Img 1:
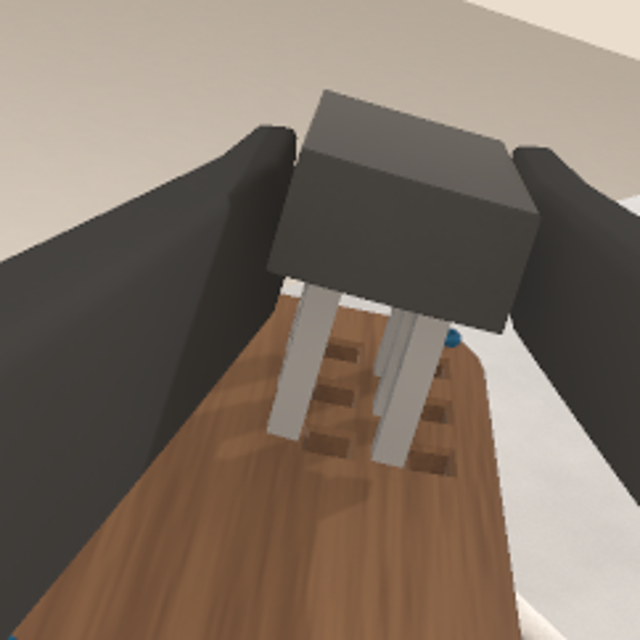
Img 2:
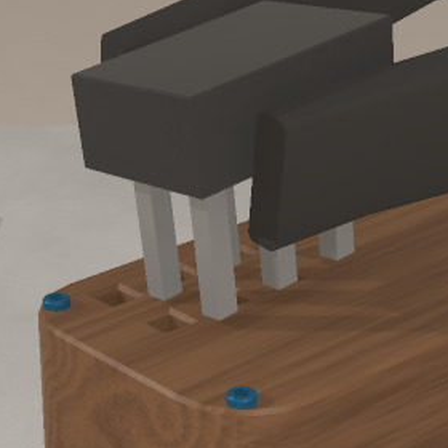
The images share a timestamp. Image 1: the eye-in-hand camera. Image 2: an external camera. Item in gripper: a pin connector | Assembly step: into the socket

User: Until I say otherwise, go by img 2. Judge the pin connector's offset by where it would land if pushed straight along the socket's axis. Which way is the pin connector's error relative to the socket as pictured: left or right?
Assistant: Right
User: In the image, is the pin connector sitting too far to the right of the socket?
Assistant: Yes
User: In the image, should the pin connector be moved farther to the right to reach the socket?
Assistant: No
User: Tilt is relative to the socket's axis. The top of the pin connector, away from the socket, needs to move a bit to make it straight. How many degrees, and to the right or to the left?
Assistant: 7° to the right
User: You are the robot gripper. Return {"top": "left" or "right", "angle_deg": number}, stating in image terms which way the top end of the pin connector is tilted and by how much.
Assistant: {"top": "left", "angle_deg": 7}
